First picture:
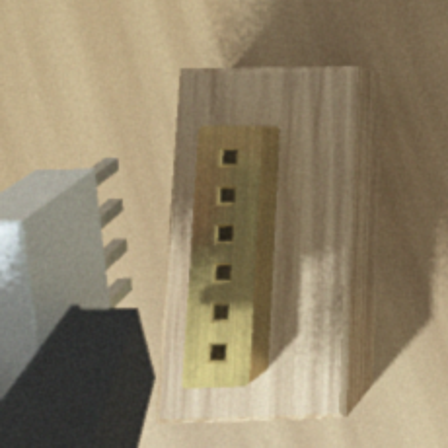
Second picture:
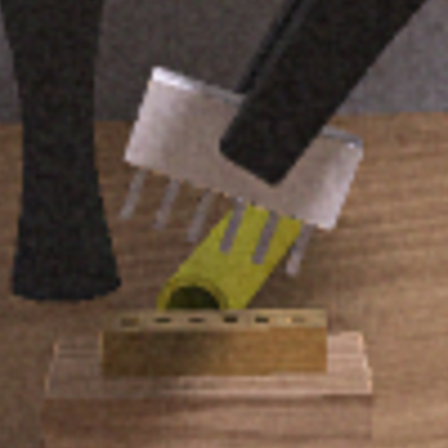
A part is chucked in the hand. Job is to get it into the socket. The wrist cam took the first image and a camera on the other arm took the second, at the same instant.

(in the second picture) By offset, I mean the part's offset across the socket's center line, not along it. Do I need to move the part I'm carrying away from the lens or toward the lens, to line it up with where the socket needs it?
I need to move it away from the lens.
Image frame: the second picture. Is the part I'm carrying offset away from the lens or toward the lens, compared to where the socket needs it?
It's offset toward the lens.
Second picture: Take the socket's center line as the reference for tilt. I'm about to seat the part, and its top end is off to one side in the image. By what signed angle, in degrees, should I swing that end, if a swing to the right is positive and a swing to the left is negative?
-21°
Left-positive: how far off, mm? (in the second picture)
1 mm
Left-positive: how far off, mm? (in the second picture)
1 mm
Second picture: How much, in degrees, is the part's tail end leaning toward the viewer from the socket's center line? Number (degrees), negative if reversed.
2
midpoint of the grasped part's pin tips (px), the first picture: (123, 264)
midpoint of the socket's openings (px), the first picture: (223, 253)
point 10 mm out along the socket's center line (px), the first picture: (192, 263)
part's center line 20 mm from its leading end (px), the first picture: (19, 365)
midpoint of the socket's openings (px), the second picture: (213, 319)
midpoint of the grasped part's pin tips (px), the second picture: (207, 245)
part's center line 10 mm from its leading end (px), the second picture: (230, 182)
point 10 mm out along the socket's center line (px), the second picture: (212, 256)
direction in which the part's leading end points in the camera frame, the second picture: [-0.31, 0.85, 0.43]
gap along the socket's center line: 14 mm
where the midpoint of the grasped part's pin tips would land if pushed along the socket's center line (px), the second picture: (209, 334)
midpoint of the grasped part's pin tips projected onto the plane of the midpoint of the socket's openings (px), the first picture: (173, 250)
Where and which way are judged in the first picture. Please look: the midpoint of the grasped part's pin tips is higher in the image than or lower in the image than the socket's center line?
higher
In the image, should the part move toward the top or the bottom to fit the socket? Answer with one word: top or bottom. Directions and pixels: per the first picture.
bottom
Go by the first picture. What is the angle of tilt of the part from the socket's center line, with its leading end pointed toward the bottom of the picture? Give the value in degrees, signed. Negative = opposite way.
-20
